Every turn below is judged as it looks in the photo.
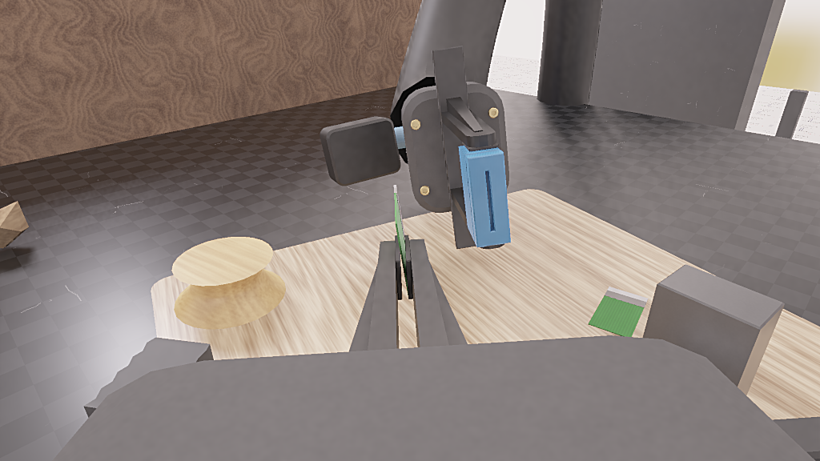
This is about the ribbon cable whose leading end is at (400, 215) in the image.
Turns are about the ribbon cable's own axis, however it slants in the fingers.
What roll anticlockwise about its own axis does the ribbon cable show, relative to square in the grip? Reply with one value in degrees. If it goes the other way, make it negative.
6.1
